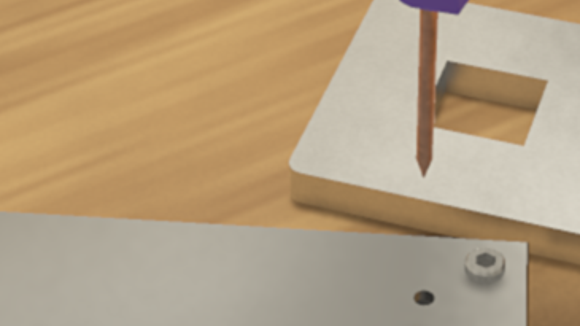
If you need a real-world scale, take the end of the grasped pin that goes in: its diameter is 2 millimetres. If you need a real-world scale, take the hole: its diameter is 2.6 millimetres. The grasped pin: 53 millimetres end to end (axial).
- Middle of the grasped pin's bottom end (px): (423, 176)
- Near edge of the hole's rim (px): (423, 305)
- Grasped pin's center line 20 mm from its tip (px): (428, 40)
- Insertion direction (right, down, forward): [0.00, 0.69, 0.73]
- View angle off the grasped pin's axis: 47°
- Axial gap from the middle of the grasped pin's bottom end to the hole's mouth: 13.5 mm
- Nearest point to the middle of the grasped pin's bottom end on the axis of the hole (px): (428, 216)
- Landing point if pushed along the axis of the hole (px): (419, 258)
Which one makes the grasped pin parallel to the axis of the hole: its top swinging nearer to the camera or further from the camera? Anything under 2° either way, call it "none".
none
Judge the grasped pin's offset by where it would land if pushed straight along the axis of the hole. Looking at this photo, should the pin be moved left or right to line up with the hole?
It should be moved right.
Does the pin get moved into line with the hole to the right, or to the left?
right
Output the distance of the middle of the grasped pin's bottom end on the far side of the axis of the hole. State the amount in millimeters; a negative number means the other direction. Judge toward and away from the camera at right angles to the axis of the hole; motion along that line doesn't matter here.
+6.8
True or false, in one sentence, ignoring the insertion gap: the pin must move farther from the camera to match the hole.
False, it must not move farther from the camera.
